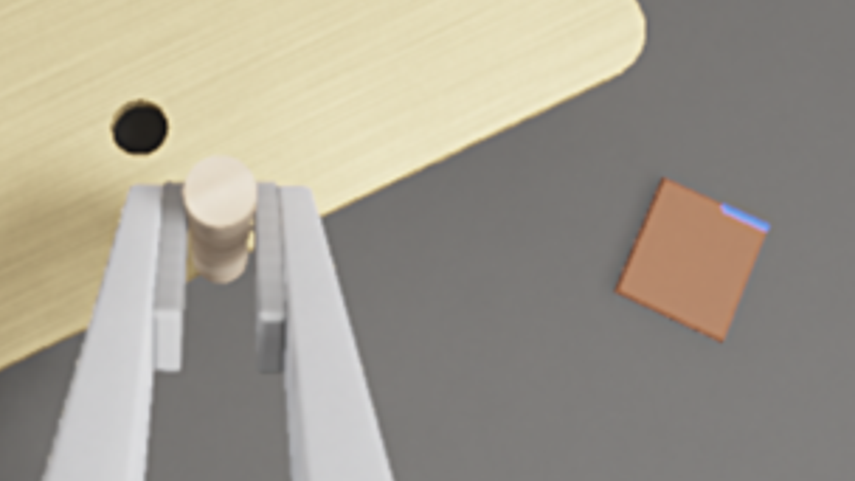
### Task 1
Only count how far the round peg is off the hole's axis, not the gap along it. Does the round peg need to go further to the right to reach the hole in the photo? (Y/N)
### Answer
N
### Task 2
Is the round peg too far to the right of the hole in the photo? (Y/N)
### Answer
Y
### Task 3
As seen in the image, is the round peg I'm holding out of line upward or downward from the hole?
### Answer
downward
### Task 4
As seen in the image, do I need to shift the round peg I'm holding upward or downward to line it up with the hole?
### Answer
upward
